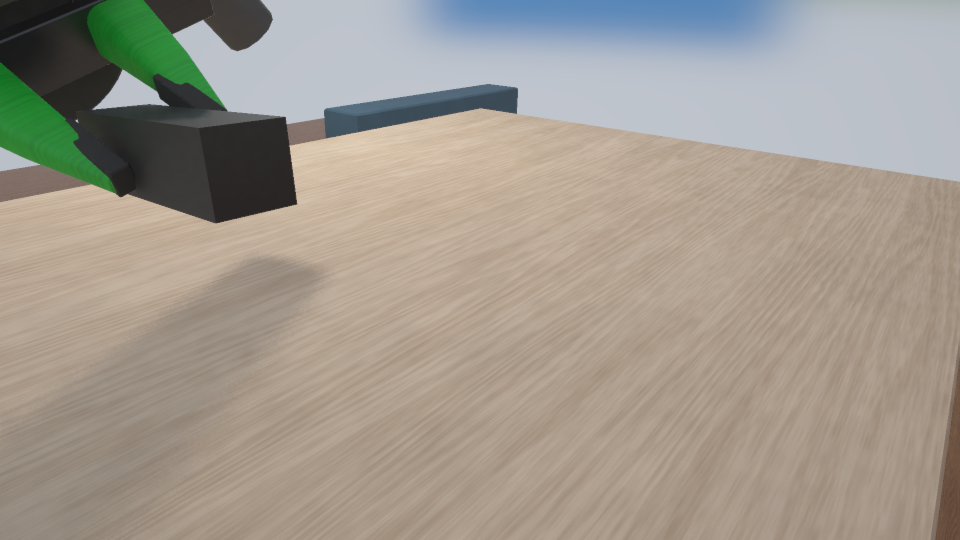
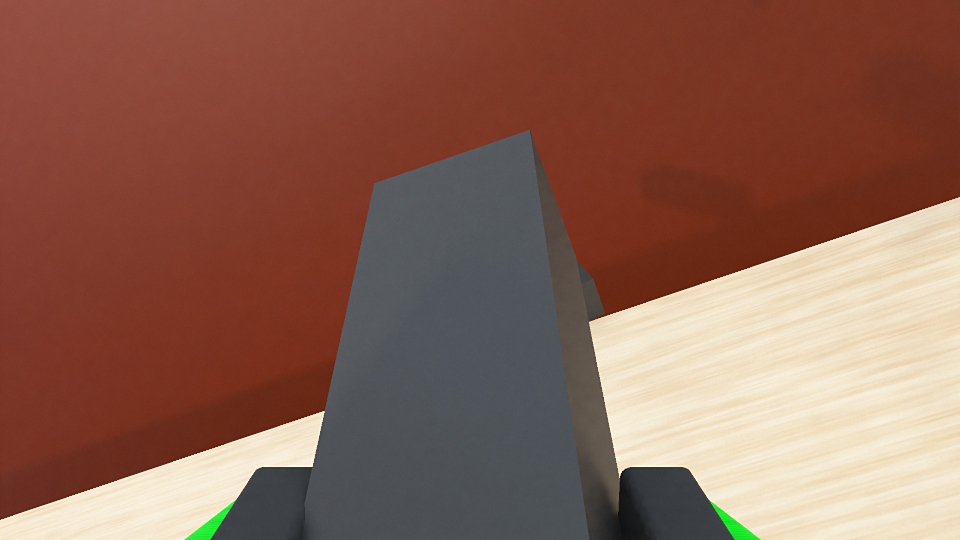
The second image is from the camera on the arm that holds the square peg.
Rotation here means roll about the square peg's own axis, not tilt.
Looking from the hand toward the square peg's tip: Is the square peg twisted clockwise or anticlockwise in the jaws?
Anticlockwise

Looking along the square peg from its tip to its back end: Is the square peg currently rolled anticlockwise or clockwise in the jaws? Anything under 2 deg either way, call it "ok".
Clockwise
